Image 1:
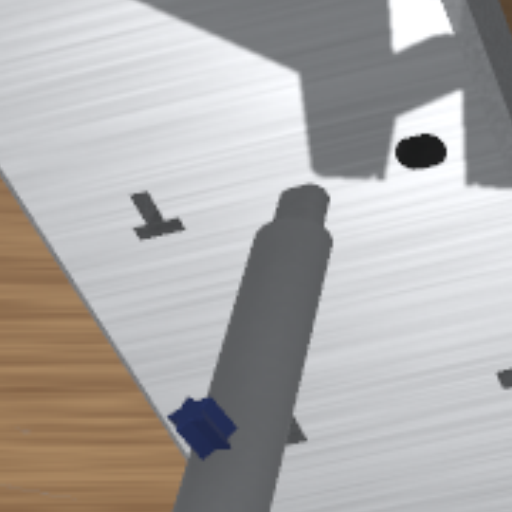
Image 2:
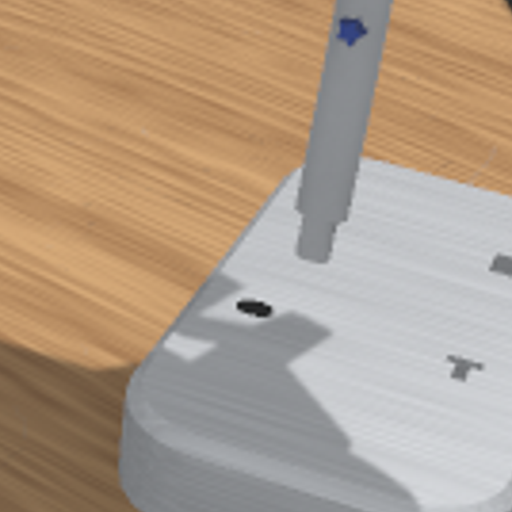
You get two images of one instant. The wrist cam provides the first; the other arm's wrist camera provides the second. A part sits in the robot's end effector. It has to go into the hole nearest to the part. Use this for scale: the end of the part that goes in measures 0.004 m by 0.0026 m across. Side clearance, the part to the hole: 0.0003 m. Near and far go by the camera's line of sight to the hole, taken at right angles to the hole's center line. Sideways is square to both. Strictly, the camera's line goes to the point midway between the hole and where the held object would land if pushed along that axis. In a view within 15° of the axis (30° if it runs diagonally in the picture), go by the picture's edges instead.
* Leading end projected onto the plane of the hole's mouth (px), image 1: (334, 137)
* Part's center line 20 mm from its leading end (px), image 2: (346, 90)
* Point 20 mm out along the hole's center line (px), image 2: (275, 160)

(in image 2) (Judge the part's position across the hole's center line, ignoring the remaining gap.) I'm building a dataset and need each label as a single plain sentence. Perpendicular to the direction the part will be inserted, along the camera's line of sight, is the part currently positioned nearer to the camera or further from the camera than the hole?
It is positioned nearer to the camera.

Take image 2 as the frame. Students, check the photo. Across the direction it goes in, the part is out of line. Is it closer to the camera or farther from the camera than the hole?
Closer

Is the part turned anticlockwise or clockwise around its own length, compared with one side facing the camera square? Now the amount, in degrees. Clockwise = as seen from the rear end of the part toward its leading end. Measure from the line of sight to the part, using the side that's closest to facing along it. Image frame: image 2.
Hard to tell from this view: probably between 53° clockwise and 5° clockwise. A closer look or another angle would help.
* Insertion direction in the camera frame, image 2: [-0.03, 0.84, 0.54]
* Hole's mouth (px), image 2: (255, 308)
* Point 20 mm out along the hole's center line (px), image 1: (377, 272)

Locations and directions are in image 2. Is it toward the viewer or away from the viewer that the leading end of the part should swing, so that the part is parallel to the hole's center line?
Away

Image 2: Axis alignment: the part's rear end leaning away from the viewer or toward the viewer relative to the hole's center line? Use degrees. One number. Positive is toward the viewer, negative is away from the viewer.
-10

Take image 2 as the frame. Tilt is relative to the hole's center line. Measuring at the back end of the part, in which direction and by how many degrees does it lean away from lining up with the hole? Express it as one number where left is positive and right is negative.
-3°

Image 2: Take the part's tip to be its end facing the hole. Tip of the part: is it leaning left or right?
Left.
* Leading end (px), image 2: (312, 257)
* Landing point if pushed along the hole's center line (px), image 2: (299, 337)
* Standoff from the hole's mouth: 1.09 cm
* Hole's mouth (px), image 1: (420, 152)
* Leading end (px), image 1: (305, 197)
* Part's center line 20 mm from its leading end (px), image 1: (256, 379)
